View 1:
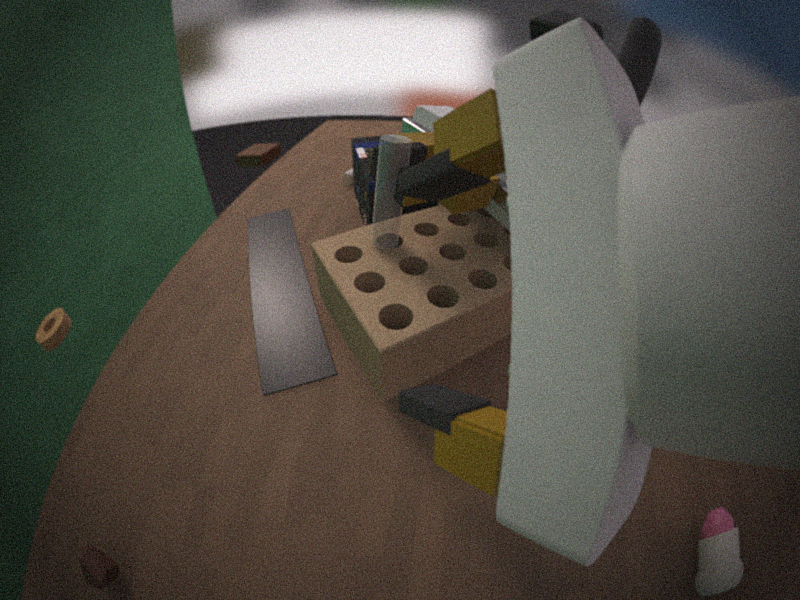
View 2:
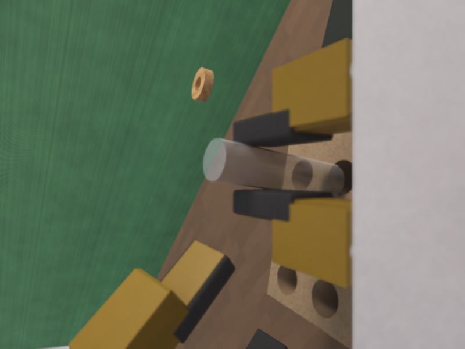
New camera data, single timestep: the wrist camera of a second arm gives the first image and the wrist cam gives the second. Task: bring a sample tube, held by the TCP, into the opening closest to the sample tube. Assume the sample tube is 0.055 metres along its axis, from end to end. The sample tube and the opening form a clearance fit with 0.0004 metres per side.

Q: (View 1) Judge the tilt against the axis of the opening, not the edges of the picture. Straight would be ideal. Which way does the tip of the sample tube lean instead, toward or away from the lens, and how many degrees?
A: Toward the lens, 2°
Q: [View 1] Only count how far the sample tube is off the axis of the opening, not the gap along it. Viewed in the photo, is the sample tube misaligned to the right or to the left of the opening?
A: Left
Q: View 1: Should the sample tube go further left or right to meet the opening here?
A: right
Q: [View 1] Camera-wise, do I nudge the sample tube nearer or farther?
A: farther
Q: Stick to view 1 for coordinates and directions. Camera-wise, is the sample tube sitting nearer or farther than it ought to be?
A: nearer
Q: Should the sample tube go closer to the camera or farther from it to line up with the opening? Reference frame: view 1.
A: Farther
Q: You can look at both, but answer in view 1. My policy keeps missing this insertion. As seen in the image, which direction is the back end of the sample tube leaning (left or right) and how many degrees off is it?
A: Right, 5 degrees
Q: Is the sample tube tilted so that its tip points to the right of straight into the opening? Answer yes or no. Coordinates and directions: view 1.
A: no
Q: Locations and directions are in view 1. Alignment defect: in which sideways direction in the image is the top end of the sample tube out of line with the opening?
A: Right
